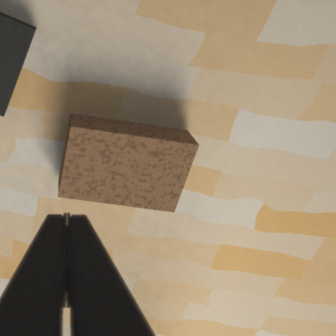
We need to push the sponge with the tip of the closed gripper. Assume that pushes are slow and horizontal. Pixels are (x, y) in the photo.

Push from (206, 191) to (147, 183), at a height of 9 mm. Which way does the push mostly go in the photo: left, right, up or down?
left

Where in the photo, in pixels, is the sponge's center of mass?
(123, 163)

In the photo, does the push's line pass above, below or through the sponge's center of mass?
Below it

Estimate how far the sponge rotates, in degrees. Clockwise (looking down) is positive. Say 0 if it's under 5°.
10
